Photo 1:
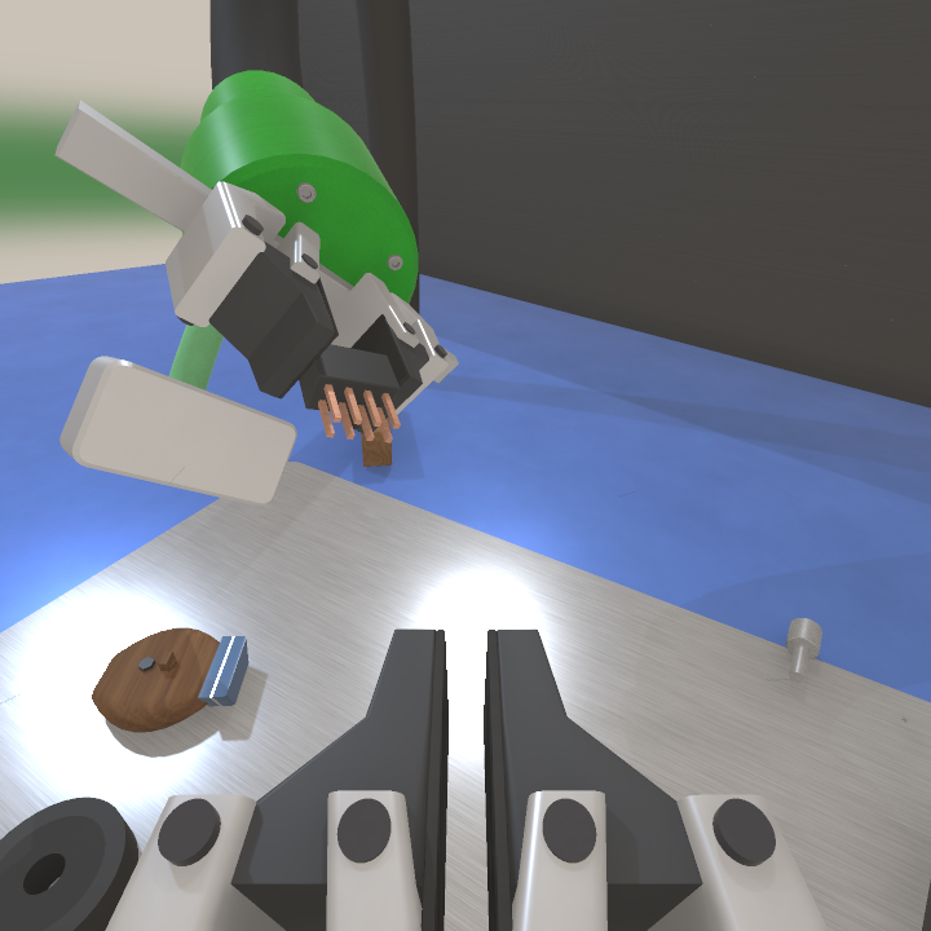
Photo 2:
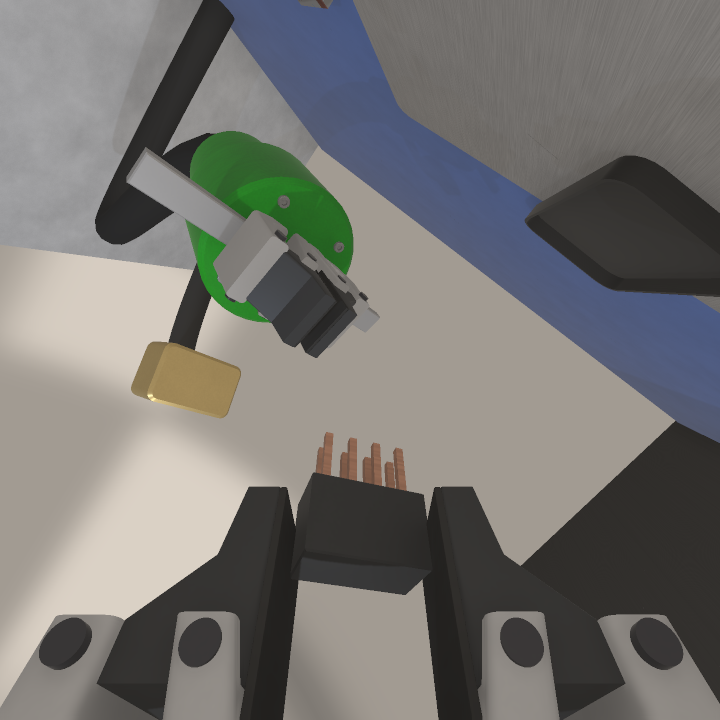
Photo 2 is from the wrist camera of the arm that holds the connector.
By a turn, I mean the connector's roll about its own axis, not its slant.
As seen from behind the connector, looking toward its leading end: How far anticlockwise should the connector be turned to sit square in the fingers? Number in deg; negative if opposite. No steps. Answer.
19.3
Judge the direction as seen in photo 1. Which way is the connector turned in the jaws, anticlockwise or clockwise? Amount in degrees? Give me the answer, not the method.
anticlockwise, 19.3°
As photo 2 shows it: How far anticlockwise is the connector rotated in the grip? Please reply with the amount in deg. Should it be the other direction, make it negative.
-19.3
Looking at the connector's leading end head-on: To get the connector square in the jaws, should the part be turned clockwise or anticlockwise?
clockwise
